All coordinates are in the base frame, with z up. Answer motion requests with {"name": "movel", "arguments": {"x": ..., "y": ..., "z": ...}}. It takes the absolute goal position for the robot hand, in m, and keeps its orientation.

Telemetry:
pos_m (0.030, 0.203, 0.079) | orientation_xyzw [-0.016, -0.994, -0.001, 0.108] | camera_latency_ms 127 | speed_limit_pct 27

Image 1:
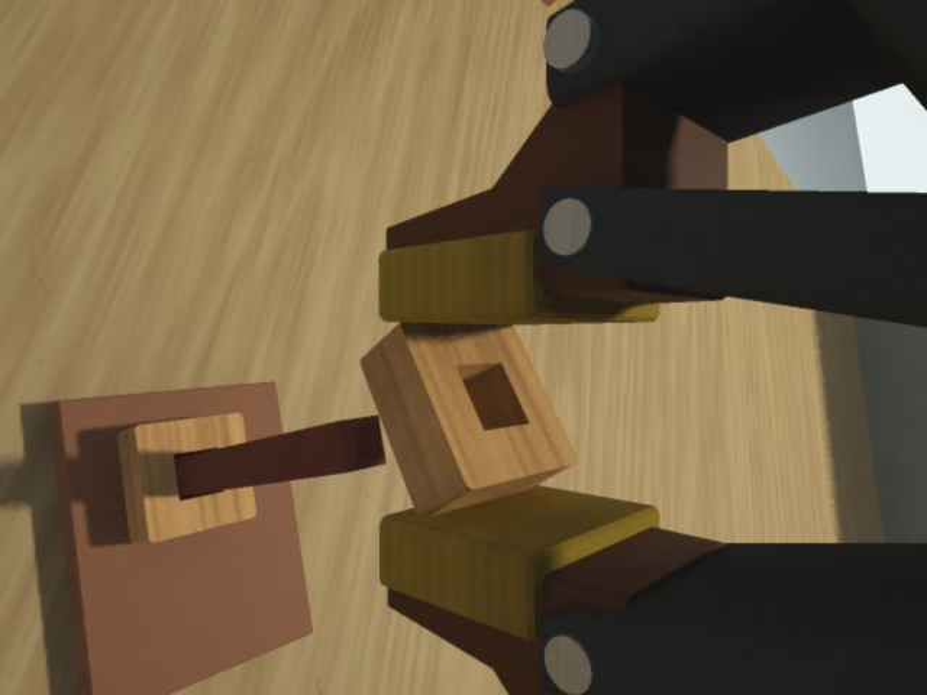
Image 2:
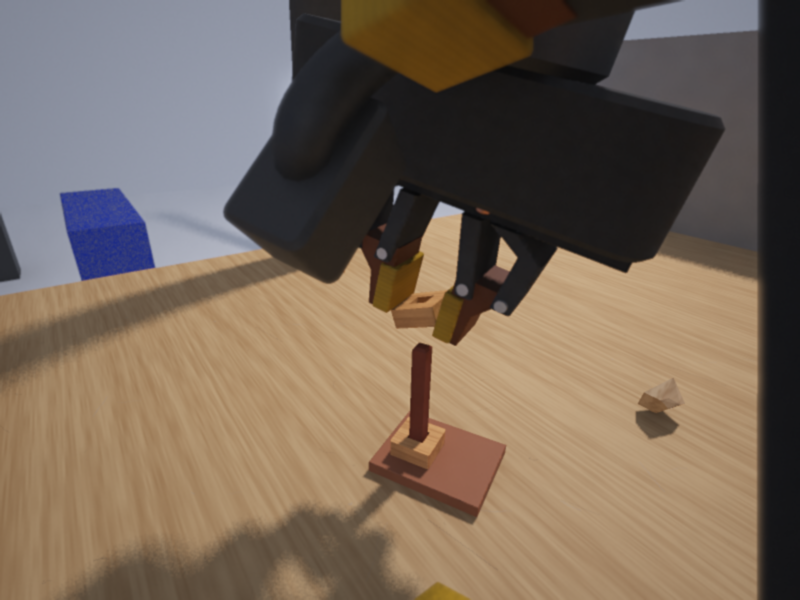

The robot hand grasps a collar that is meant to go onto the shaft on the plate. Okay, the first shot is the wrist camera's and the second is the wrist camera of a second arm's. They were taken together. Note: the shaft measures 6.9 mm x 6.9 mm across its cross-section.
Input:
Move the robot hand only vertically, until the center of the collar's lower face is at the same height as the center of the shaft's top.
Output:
{"name": "movel", "arguments": {"x": 0.030, "y": 0.203, "z": 0.067}}
